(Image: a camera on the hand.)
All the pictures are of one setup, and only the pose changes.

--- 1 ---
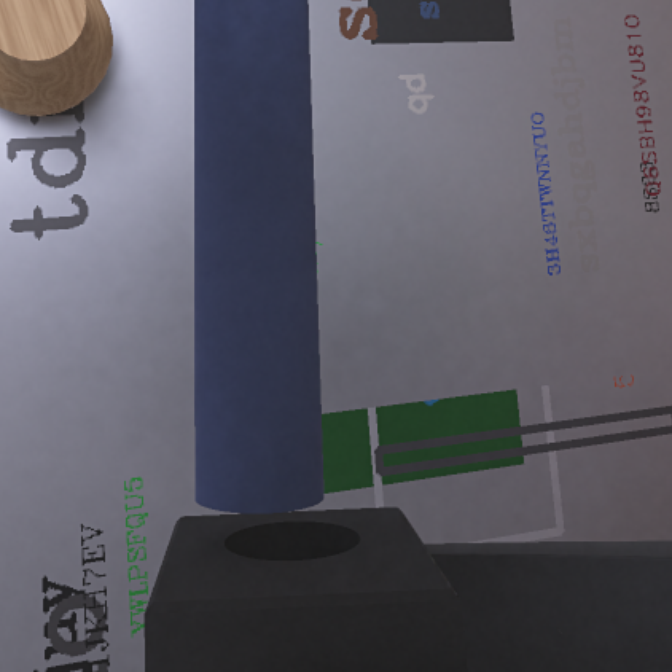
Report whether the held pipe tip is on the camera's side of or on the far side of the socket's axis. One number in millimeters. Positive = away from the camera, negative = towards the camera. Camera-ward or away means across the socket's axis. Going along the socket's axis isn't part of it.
-0.2
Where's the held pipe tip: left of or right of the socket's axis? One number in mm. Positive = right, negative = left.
-3.3
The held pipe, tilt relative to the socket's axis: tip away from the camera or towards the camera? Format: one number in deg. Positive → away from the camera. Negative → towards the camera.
0
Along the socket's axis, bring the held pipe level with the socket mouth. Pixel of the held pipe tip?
x=261, y=541

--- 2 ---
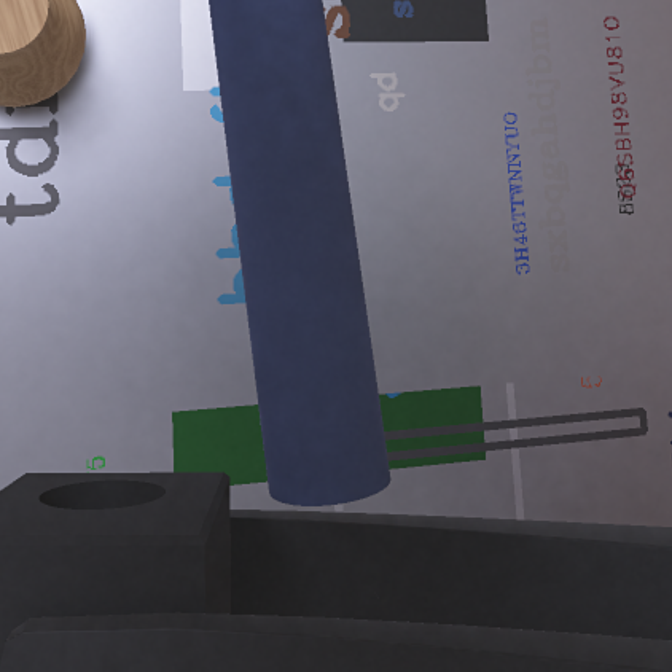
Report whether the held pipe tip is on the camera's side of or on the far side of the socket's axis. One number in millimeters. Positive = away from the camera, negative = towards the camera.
-3.3
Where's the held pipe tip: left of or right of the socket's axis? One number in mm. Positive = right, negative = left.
26.1
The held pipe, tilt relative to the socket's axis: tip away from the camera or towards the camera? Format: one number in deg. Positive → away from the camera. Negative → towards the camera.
4
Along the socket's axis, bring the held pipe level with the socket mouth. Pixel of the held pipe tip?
x=330, y=494

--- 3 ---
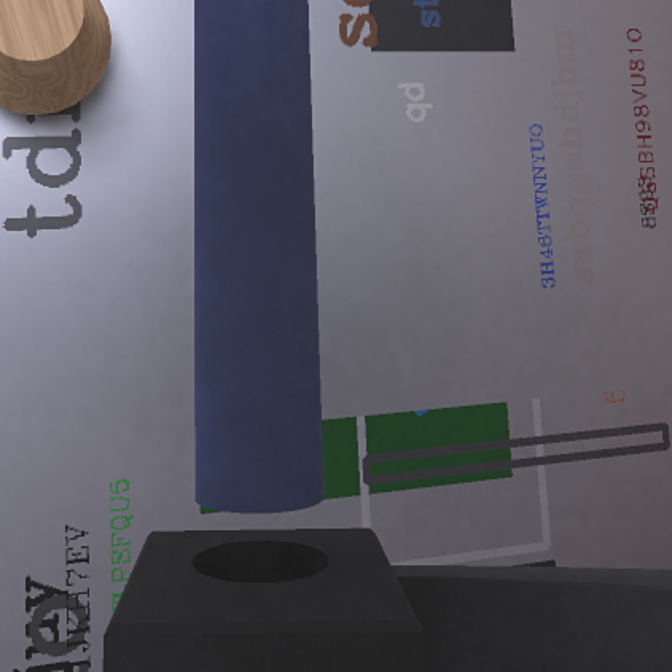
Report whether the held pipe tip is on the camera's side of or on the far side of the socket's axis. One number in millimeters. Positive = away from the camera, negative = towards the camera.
0.0
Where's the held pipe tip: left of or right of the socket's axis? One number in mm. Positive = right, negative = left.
0.0
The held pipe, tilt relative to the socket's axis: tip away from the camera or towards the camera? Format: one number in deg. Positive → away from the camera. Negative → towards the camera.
0
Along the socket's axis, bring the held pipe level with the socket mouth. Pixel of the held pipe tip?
x=260, y=560

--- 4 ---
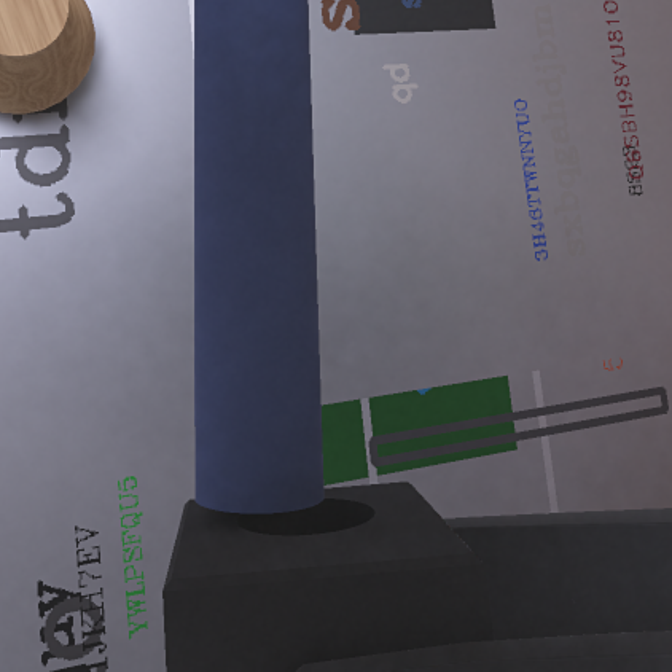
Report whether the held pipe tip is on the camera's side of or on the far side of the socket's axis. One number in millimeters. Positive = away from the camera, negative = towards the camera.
1.9
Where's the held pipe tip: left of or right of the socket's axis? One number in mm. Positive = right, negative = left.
-4.7
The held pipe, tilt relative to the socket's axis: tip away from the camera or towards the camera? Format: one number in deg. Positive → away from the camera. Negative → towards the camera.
0
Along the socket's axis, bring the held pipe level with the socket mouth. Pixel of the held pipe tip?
x=260, y=514

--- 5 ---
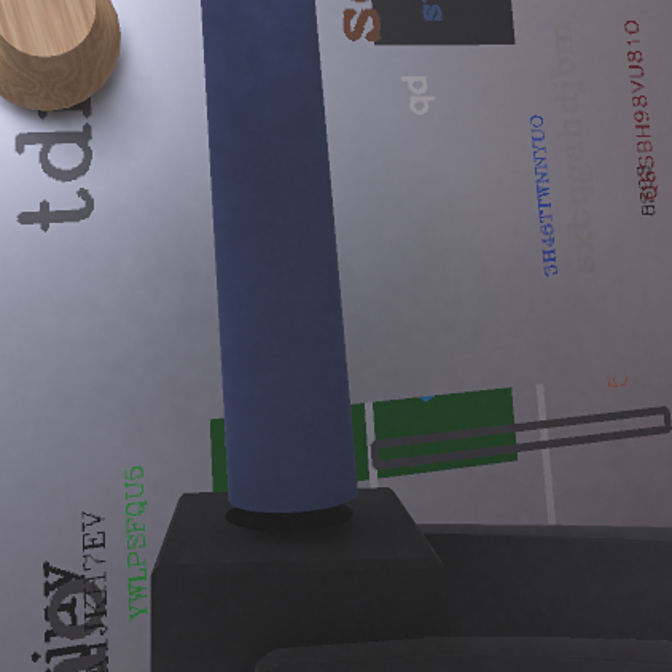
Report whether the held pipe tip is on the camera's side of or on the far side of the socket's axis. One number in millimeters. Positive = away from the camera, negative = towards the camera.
-5.3
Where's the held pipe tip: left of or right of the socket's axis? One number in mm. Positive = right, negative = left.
0.5
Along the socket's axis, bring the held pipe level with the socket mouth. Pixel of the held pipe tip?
x=294, y=526
